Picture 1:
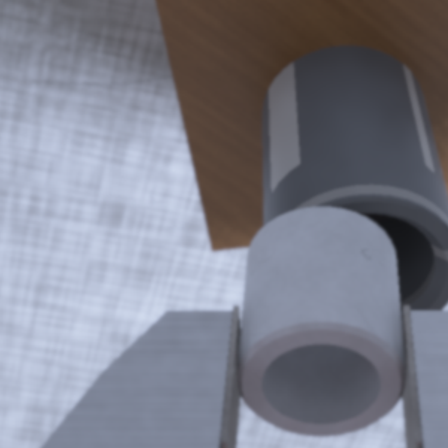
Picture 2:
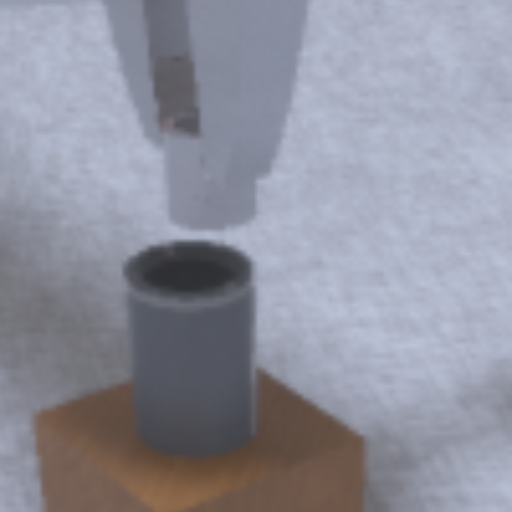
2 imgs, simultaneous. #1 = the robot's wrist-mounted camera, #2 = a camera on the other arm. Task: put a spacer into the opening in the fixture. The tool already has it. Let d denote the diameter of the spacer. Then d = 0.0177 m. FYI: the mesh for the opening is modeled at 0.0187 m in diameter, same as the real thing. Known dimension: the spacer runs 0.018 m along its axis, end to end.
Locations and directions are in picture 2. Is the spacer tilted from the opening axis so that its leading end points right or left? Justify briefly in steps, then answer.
Leading end at x=212, y=213
10 mm back along its center line: x=209, y=164
If it were straight, that would be at x=210, y=165
The difference has a component of 1.5 px left
At about 5.14 px/mm, that's 1.5 / 5.14 = 0.3 mm
Its rear end leans asin(0.3 / 10) = 2° that way, so its leading end points right
So: right

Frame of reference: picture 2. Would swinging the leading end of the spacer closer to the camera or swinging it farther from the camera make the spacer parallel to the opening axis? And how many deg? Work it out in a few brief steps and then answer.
If it were straight, the spacer would be seen about 67° from end-on
It's seen about 69° from end-on
Its rear end leans 69 - 67 = 2° farther from the camera, so its leading end points closer to the camera
So: 2 degrees farther

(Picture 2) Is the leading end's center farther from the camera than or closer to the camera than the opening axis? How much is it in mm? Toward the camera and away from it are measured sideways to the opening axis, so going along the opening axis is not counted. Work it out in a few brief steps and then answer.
Picture 2: leading end at x=212, y=213, opening at x=188, y=267
Picture 1: leading end at x=321, y=263, opening at x=364, y=276
Let g be the gap along the axis, d the offset away from picture 2's camera, and s the offset to the right in picture 2
s ≈ 5.3 mm
In picture 2 it looks 10.2 mm out along the axis: 0.91 g + 0.42 d = 10.2
In picture 1 it looks -4.9 mm across the axis (right is positive): -0.83 d + 0.55 s = -4.9
Solving: g = 6.9 mm, d = 9.4 mm
So: 9.4 mm farther
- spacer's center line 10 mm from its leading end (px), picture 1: x=321, y=327
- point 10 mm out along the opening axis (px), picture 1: x=372, y=334
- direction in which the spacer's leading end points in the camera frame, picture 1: [0.00, -0.56, 0.83]
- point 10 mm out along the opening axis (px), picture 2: x=186, y=219
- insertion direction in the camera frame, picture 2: [-0.03, 0.79, 0.62]
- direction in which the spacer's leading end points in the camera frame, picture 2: [0.01, 0.81, 0.58]
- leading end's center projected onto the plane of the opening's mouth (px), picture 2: x=214, y=246
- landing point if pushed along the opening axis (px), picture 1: x=318, y=225

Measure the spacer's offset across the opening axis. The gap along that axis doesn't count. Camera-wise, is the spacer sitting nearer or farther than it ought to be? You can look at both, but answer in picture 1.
nearer

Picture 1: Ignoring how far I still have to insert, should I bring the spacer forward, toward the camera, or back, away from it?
I should bring it back.
